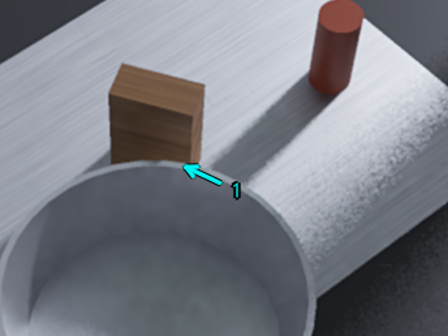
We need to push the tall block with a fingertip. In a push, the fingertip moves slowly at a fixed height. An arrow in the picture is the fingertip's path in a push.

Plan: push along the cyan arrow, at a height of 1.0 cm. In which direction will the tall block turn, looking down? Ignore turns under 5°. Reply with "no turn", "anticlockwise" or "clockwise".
no turn
